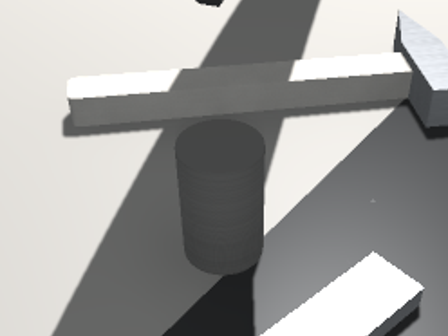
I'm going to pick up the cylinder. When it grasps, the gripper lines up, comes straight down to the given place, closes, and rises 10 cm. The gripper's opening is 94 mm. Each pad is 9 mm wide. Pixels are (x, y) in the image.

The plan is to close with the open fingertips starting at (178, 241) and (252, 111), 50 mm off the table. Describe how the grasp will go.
It's held firmly, and lifts cleanly.
